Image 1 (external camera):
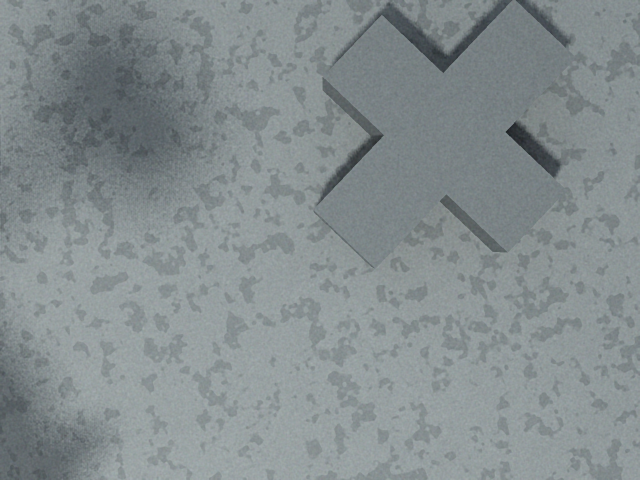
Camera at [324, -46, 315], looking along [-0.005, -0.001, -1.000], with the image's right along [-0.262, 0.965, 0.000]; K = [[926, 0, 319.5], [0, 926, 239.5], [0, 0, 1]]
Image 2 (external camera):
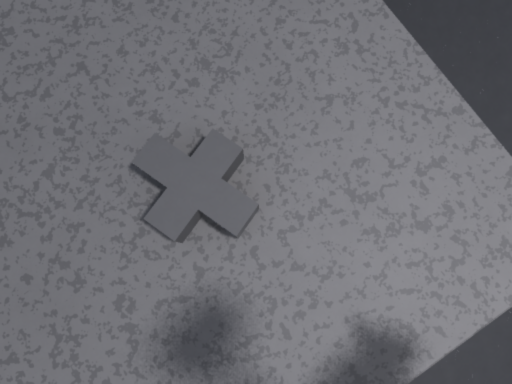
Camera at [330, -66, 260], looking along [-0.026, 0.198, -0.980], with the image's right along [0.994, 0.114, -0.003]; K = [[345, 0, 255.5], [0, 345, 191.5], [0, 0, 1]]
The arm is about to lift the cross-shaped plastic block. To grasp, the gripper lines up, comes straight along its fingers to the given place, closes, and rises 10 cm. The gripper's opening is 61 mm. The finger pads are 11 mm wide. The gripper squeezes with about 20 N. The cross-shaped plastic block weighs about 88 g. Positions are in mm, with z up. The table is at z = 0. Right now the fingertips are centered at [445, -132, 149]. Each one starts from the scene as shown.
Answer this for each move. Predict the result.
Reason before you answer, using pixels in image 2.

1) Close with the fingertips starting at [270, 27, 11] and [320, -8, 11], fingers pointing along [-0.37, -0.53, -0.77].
Open fingertips: [192, 129] and [252, 180]
Their height above the table: 11 mm
Way in: clear.
The fingers overlap it by 17 mm from their tips.
Width at the pads: 27 mm
Once gripped, the pads press on it head-on.
Weight: about 88 g
Center of mass: [197, 186]
The pads can hold that.
Answer: It's held firmly, and lifts cleanly.

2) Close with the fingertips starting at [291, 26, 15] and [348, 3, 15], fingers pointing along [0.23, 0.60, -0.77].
Open fingertips: [219, 131] and [292, 168]
Their height above the table: 15 mm
Way in: a finger hits the cross-shaped plastic block at [207, 143].
Answer: A finger hits the cross-shaped plastic block on the way in.

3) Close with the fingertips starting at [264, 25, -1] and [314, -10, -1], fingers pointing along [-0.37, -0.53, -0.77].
Open fingertips: [187, 136] and [244, 186]
Their height above the table: -1 mm
Way in: a finger hits the table at [192, 130].
Answer: A finger hits the table on the way in.
